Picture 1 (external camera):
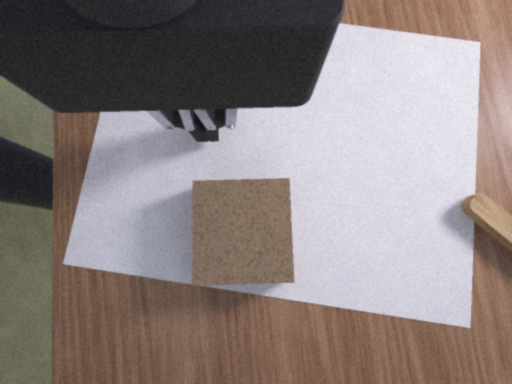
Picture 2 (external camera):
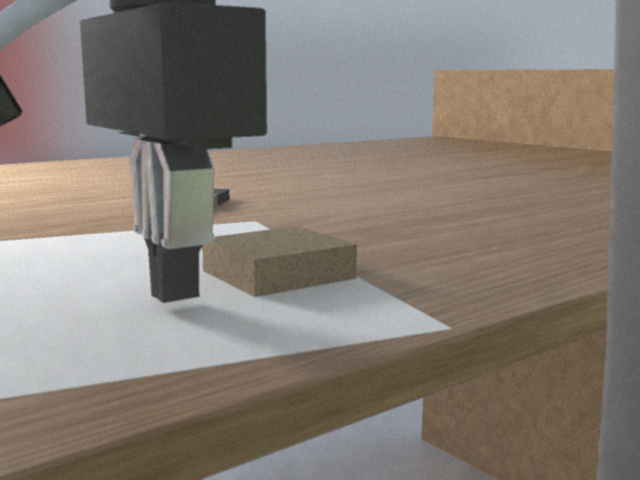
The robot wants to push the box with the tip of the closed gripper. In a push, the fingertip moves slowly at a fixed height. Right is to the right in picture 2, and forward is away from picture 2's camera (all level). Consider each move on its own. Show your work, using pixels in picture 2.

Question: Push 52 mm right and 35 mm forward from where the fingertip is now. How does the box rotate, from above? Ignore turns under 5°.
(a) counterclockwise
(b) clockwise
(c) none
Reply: Center of mass: (278, 258)
Path: (175, 296) to (266, 280)
Looking along the push, its line passes 29 mm right of the center of mass.
Pushing on the right turns it counterclockwise.
Answer: a

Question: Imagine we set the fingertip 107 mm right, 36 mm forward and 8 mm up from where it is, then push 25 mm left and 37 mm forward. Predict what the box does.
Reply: Center of mass: (278, 258)
Path: (350, 269) to (312, 255)
Looking along the push, its line passes 20 mm right of the center of mass.
Pushing on the right turns it counterclockwise.
Answer: It slides, and turns counterclockwise by about 10° (seen from above).

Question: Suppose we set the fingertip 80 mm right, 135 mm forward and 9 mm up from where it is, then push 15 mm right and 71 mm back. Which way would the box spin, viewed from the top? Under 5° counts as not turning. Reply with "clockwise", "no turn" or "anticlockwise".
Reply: Center of mass: (278, 258)
Path: (311, 234) to (331, 256)
Looking along the push, its line passes 34 mm left of the center of mass.
Pushing on the left turns it clockwise.
Answer: clockwise

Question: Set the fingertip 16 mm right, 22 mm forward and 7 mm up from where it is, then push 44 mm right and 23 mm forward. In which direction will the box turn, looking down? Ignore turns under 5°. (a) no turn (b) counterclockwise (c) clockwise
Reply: Center of mass: (278, 258)
Path: (207, 275) to (279, 266)
Looking along the push, its line passes 26 mm right of the center of mass.
Pushing on the right turns it counterclockwise.
Answer: b

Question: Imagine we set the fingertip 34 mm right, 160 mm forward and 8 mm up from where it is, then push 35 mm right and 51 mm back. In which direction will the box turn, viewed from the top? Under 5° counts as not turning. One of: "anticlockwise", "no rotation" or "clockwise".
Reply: Center of mass: (278, 258)
Path: (255, 229) to (295, 243)
Looking along the push, its line passes 29 mm left of the center of mass.
Pushing on the left turns it clockwise.
Answer: clockwise

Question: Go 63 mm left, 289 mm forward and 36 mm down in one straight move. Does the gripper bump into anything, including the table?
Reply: Path of the gripper's tip: (175, 296) to (169, 246)
Height above the table: 7 mm to -29 mm
After 55 mm, a finger hits the table at (156, 284).
Answer: Yes

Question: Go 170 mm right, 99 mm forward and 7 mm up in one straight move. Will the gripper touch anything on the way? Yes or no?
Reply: Path of the gripper's tip: (175, 296) to (433, 248)
Height above the table: 7 mm to 13 mm
After 39 mm, a finger hits the box at (249, 257).
Answer: Yes

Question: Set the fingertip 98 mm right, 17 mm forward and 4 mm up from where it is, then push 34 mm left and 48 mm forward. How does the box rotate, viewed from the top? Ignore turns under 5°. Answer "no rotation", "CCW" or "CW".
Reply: Center of mass: (278, 258)
Path: (337, 282) to (285, 263)
The line of the push goes through the center of mass.
That leaves almost no lever to turn it.
Answer: no rotation
